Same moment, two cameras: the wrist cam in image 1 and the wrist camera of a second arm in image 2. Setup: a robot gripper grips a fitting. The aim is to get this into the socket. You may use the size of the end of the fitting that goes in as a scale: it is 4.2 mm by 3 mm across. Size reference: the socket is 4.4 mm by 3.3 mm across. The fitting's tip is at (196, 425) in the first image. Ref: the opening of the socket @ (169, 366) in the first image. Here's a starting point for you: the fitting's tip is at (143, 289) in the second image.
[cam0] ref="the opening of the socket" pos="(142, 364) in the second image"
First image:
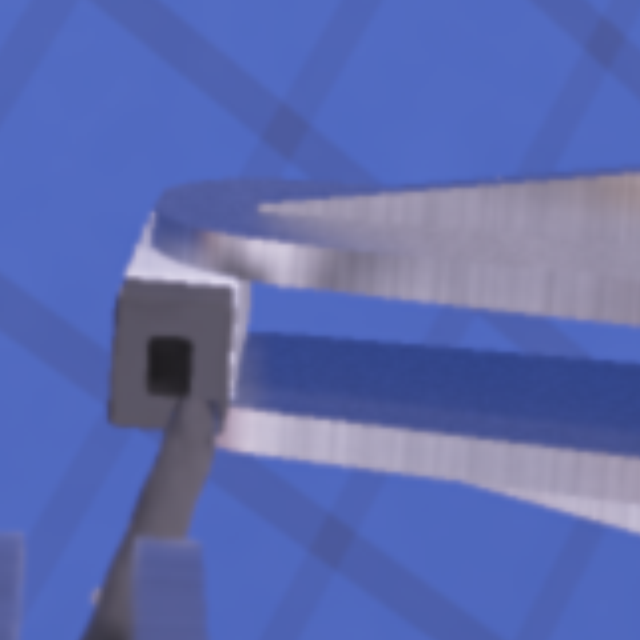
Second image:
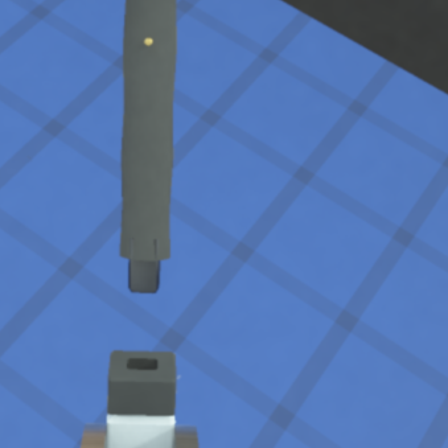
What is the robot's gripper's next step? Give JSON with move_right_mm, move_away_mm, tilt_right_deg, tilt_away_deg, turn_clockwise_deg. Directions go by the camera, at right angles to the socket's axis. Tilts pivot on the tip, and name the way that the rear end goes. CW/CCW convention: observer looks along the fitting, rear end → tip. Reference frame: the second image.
{"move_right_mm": 0.1, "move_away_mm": 2.9, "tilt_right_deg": 0, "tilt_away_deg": -2, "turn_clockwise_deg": -4}
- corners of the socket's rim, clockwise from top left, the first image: (148, 334), (194, 338), (190, 399), (144, 395)
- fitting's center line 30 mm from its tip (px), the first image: (136, 585)
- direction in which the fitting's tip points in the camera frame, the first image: [0.12, -0.07, 0.99]
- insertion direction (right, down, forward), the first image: [0.08, -0.07, 0.99]
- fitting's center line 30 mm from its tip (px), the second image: (149, 69)
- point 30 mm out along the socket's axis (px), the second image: (148, 163)
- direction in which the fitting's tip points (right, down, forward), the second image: [-0.03, 0.96, 0.27]
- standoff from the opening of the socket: 13.0 mm
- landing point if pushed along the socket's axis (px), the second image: (141, 374)
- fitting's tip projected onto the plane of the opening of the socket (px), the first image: (210, 372)
